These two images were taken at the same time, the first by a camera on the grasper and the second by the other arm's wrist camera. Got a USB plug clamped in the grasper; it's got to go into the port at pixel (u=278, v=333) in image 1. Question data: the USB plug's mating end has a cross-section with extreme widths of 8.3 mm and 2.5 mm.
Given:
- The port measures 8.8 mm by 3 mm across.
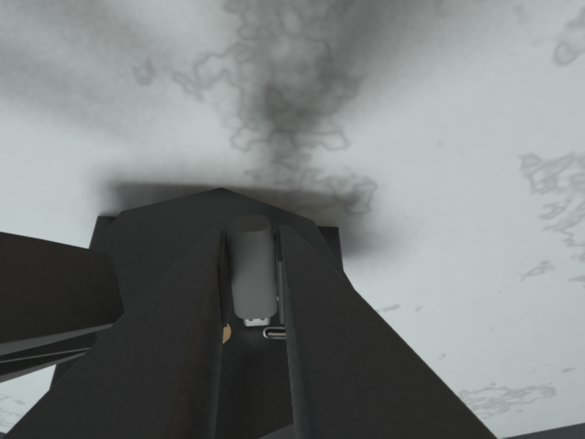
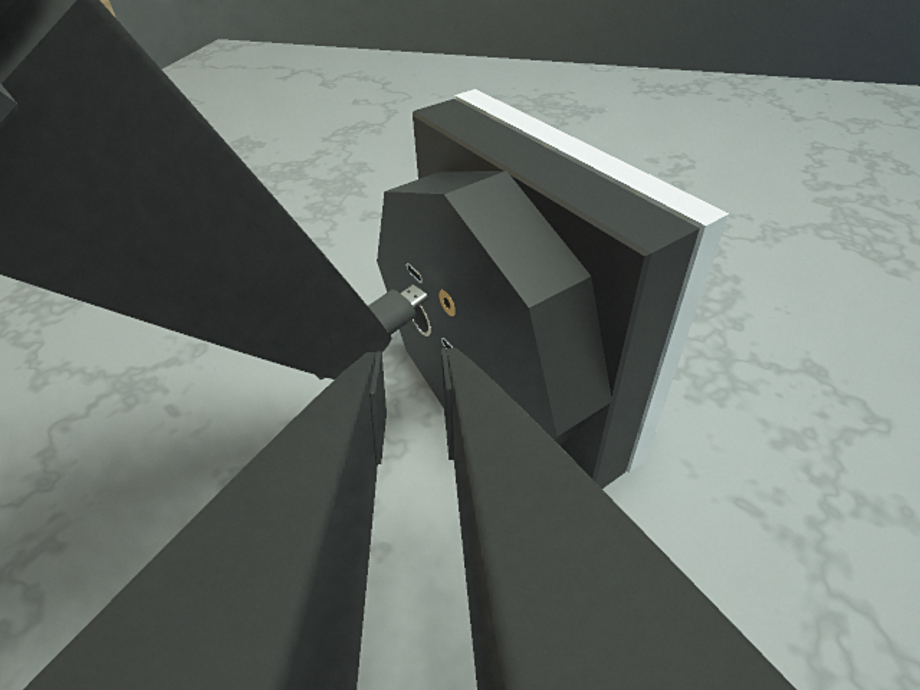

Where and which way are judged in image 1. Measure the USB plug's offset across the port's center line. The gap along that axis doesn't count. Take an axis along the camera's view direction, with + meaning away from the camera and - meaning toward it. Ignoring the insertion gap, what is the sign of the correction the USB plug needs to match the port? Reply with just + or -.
-
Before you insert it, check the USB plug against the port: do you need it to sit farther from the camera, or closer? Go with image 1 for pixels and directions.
Closer
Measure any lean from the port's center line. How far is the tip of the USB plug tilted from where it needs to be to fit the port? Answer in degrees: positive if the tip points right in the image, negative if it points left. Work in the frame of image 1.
+7°
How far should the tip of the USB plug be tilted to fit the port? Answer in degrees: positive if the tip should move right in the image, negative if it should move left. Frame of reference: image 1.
-7°
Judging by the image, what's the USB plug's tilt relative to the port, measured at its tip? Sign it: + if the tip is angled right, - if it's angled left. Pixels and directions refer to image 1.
7°
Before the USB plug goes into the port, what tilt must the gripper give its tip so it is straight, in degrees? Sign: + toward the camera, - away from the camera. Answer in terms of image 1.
-7°
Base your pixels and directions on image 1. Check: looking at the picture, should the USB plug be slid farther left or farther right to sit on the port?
Farther right
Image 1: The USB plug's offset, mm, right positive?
-7 mm
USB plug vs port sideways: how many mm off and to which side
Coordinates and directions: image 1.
7 mm, left
